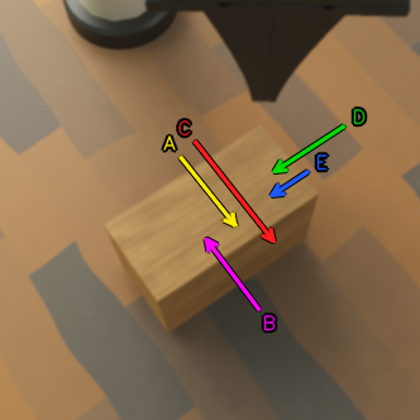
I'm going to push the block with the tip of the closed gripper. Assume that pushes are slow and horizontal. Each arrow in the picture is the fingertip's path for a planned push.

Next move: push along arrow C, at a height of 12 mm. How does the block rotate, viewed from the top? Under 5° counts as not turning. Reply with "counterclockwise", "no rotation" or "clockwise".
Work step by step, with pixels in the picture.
The push goes from (195, 141) to (273, 240).
In the picture, it goes mostly down.
The center of mass is at (213, 232). Projected to the push's height, it's at (213, 246).
The push's line passes right of the center of mass.
Pushing down, right of the center of mass, turns it clockwise.
Answer: clockwise
